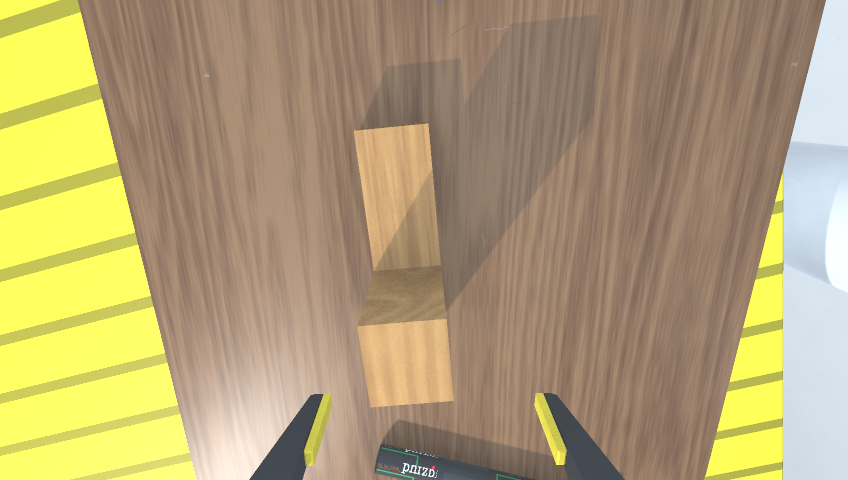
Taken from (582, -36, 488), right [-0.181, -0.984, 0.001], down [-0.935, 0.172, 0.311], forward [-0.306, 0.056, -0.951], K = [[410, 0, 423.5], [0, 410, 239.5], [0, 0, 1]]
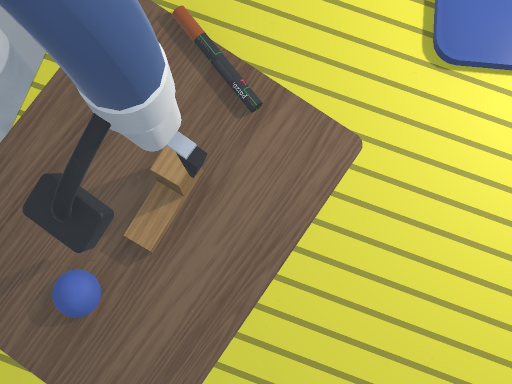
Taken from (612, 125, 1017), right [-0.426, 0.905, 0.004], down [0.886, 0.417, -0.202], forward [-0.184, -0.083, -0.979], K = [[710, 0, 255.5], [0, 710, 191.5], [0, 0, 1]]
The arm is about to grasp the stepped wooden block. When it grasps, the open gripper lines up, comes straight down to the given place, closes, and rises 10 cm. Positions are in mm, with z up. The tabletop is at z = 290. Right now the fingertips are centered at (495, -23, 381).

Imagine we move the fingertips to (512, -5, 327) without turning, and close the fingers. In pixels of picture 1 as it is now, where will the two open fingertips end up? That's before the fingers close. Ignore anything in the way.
(307, 288) and (455, 288)

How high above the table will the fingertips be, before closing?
37 mm

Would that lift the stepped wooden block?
Yes

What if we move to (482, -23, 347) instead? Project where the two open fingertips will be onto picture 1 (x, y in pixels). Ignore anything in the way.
(357, 368) and (516, 367)

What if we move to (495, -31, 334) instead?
(373, 320) and (524, 320)

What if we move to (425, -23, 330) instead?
(390, 446) and (521, 445)

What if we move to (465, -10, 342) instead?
(339, 400) and (488, 400)

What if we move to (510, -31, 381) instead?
(346, 355) and (556, 355)

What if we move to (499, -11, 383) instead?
(288, 400) and (496, 400)

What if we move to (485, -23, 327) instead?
(363, 337) and (506, 336)

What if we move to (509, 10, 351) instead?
(254, 331) and (423, 330)
